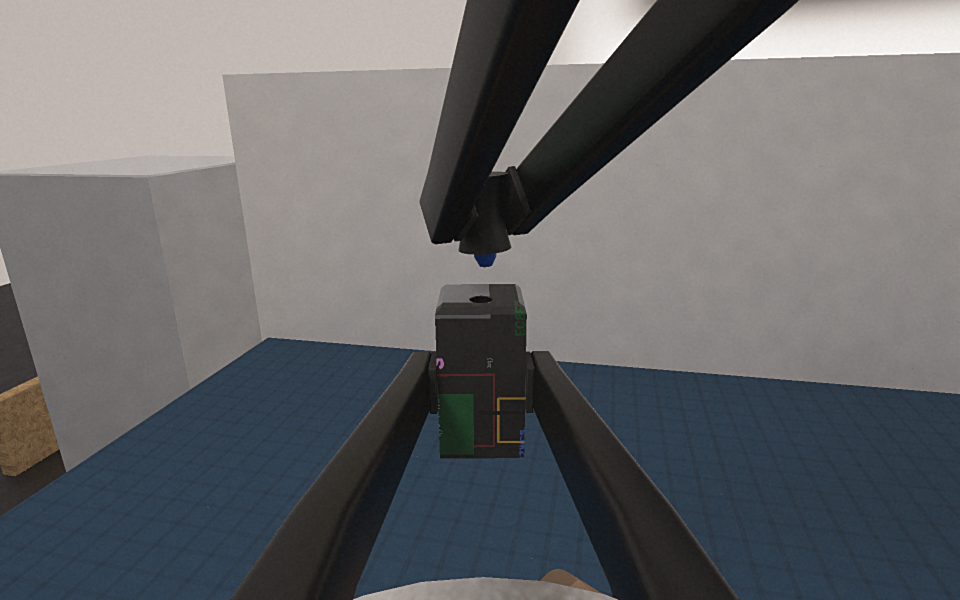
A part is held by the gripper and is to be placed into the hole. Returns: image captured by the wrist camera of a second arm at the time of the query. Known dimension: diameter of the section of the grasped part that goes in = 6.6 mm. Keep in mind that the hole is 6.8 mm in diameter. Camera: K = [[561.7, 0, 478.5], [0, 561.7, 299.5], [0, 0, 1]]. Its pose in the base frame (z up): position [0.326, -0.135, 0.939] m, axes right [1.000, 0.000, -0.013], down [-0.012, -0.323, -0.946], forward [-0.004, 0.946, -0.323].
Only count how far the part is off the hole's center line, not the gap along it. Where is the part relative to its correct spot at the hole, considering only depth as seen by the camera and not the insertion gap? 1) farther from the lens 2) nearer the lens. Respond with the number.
2
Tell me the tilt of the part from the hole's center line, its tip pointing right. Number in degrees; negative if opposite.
3
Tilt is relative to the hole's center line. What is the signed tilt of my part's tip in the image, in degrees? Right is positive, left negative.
3°
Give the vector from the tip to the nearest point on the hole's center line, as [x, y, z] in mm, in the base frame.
[-1.5, 2.0, 0.0]
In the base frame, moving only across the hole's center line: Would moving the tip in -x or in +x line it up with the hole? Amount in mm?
-x, 1.5 mm
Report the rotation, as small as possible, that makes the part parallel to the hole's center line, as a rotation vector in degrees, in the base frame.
[0, 3, 0]
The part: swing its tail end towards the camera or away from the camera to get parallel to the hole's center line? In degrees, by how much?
0°
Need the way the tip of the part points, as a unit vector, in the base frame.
[0.05, -0.02, -1.00]
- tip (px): (485, 265)
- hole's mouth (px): (480, 299)
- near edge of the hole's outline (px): (480, 302)
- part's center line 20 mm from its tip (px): (481, 197)
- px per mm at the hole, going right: 3.3
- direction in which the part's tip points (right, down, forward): [0.06, 0.95, 0.30]
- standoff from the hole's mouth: 11.0 mm
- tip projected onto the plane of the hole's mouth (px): (486, 301)
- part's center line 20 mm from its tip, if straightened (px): (485, 196)
